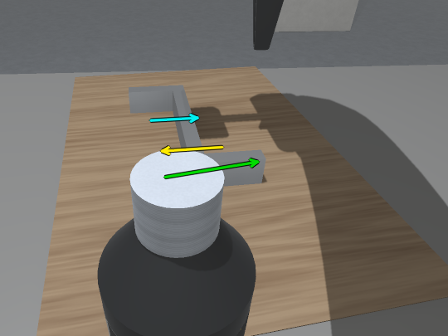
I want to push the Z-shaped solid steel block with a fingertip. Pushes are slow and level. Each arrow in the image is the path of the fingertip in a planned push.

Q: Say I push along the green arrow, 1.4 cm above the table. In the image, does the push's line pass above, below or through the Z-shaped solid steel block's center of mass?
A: Below it

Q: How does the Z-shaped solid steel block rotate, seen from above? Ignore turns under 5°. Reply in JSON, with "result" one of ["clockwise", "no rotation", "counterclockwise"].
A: {"result": "counterclockwise"}
